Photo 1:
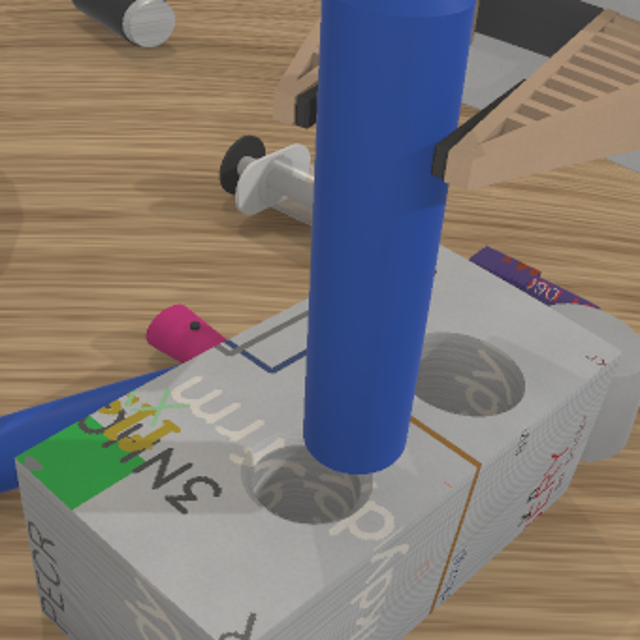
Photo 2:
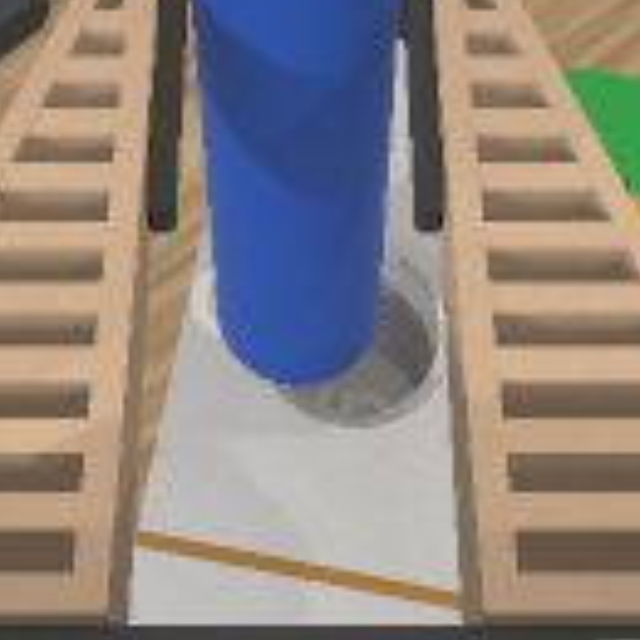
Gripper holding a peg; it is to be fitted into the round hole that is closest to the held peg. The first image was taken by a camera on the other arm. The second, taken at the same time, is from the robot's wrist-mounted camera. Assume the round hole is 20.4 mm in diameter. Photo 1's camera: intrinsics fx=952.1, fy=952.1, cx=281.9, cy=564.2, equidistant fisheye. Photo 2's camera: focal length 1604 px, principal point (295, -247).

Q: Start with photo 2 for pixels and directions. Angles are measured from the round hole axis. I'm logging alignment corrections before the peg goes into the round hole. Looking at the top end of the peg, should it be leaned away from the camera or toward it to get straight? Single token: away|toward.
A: toward
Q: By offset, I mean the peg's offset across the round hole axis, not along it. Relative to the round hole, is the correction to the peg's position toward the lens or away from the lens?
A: Away from the lens
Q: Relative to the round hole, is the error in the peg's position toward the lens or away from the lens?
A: Toward the lens
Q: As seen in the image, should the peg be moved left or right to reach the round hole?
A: Right
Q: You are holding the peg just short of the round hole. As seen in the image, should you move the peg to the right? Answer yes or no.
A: Yes
